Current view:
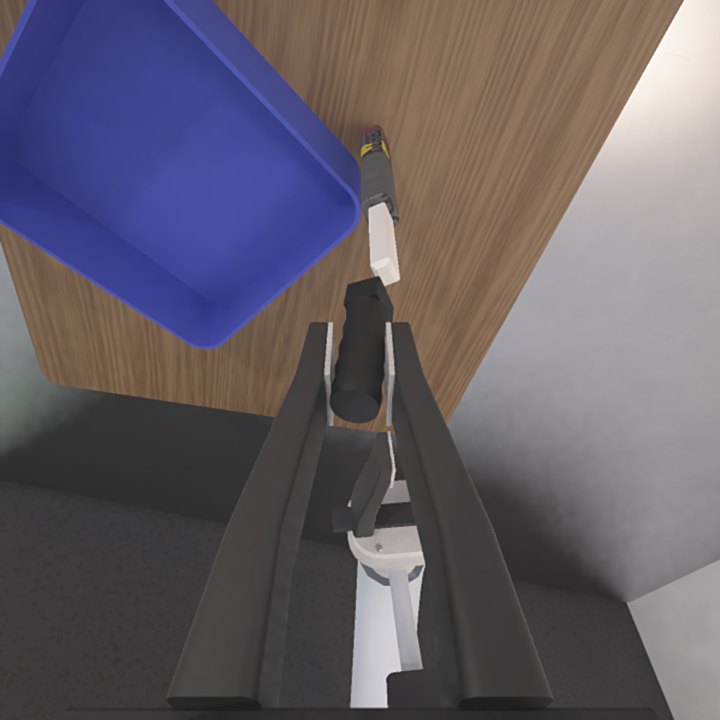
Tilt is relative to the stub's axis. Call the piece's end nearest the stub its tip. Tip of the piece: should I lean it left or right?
Left.
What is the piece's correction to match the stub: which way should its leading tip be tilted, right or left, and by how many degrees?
Left, 7 degrees
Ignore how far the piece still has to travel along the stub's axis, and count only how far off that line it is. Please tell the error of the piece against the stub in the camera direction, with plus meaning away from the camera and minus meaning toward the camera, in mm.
+1.7 mm
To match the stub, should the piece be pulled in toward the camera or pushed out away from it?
Pulled in
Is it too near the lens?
No
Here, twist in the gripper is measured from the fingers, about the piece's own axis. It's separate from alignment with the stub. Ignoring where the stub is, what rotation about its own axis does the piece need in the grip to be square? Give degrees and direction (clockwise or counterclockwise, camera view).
23° clockwise
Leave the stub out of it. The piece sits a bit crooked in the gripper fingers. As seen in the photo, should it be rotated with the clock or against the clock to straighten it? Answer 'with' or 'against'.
with
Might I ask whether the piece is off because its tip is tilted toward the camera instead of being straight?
Yes
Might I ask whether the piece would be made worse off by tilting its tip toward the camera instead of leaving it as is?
Yes
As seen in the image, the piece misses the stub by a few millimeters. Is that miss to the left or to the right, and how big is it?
To the left, 5.7 mm
